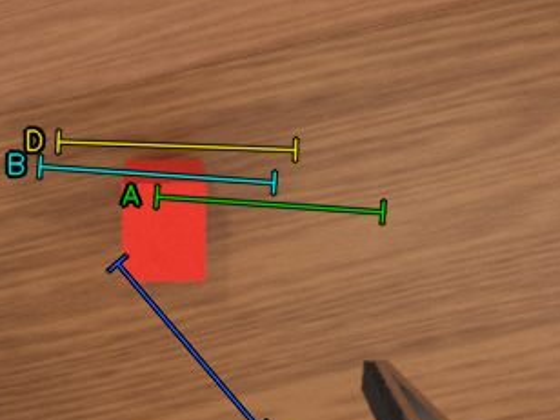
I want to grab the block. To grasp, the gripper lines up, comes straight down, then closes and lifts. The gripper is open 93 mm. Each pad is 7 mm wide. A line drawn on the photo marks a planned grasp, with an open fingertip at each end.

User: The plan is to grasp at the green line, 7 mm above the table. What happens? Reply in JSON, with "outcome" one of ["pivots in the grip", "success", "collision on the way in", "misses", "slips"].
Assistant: {"outcome": "collision on the way in"}
